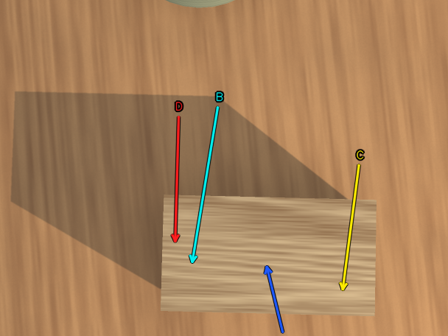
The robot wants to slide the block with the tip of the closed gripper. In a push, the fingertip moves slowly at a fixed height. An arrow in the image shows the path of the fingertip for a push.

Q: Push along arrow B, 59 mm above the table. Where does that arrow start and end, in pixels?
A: From (217, 107) to (192, 261)

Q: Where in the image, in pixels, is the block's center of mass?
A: (264, 251)

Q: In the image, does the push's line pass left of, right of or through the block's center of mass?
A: Left of it

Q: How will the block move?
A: It slides, and turns counterclockwise by about 40° (seen from above).
